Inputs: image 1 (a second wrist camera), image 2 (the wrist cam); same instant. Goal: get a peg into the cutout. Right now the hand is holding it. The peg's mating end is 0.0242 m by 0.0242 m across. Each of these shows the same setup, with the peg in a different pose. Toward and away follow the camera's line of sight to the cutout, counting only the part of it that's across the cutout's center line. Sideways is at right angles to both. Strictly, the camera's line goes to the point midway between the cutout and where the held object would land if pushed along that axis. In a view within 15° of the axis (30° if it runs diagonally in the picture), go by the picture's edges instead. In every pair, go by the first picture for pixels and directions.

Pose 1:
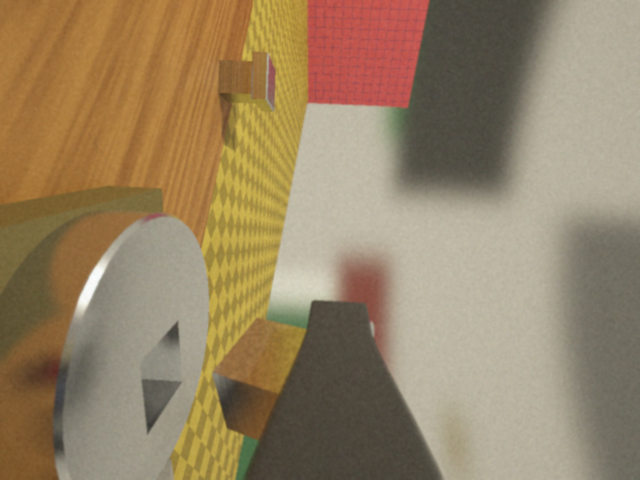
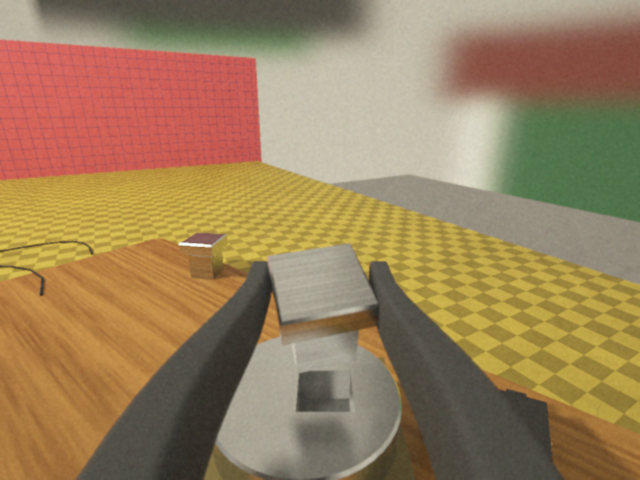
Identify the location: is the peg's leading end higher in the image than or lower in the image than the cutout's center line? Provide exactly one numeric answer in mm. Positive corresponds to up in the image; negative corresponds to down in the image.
+2.3

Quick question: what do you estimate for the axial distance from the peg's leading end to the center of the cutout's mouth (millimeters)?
25.1

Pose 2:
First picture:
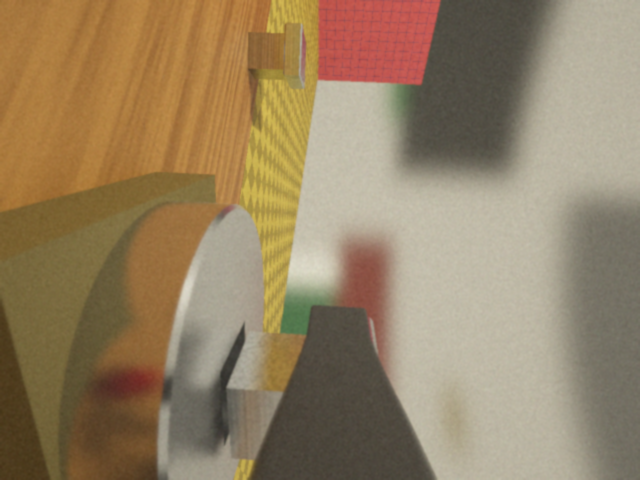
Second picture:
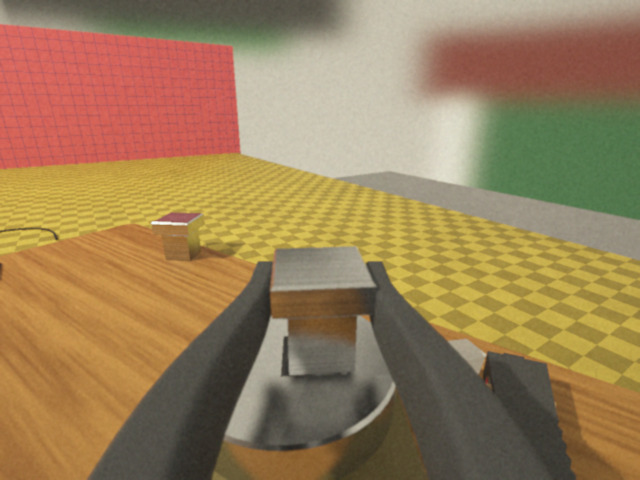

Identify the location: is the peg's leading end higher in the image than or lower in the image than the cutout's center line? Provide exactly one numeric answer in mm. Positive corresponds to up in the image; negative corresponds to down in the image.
-3.0

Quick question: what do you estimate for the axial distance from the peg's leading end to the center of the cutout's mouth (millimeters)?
2.0
